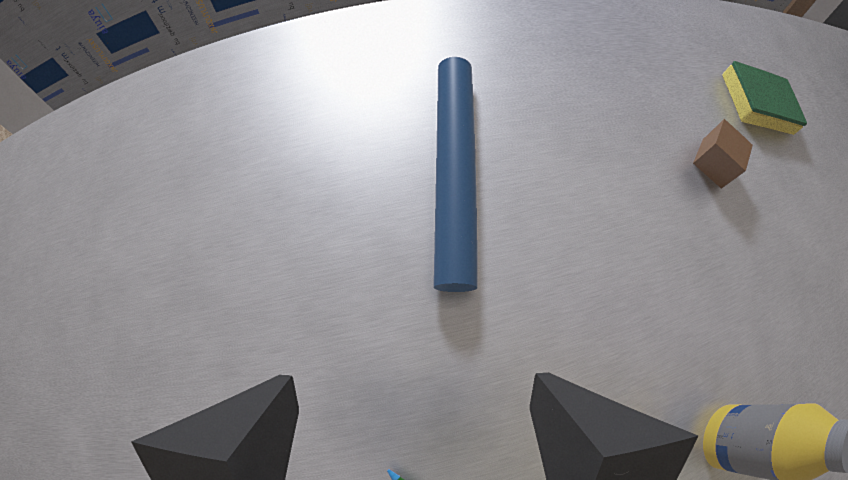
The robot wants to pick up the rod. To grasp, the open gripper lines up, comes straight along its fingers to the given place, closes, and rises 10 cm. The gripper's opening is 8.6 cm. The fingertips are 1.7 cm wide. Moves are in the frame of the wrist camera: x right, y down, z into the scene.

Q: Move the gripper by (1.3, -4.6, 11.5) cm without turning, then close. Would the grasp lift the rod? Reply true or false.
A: true

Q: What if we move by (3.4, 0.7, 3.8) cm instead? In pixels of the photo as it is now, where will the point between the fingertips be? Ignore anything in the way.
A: (491, 378)

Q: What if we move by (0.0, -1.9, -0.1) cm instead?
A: (413, 345)

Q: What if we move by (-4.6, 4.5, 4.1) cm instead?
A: (323, 445)

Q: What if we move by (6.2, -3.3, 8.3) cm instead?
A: (529, 279)

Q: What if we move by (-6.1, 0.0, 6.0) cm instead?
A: (297, 347)

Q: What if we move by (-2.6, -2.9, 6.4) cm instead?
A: (365, 292)

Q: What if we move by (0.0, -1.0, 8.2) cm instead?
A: (417, 323)

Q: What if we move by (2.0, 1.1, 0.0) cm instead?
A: (469, 422)
